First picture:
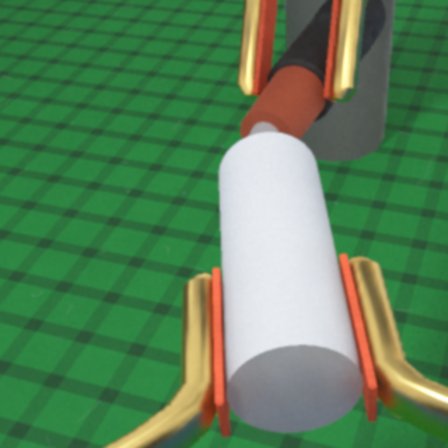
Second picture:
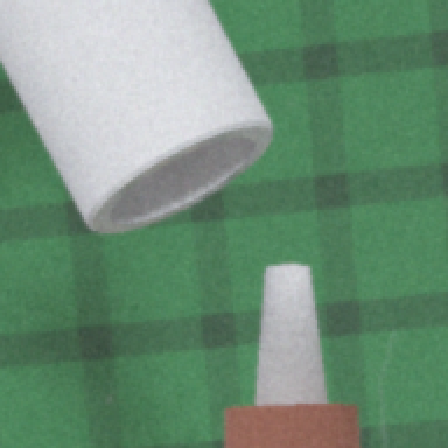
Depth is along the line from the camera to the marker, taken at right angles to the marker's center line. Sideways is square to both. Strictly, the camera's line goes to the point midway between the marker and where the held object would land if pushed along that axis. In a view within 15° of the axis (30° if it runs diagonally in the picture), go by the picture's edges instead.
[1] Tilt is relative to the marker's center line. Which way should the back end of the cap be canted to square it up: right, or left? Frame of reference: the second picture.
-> It should be canted right.

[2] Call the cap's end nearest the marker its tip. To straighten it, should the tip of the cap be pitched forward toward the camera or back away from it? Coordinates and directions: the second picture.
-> The tip should be pitched back away from the camera.

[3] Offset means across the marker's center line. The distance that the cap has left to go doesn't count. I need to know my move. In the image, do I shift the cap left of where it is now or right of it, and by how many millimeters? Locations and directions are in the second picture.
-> Right of it, 8 mm

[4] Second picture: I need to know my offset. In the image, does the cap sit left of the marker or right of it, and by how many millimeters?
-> Left of it, 8 mm

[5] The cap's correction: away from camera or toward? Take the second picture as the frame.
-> Away from the camera.

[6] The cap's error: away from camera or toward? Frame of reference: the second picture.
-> Toward the camera.

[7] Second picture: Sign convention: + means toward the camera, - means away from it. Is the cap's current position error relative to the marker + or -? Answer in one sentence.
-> The error is +.
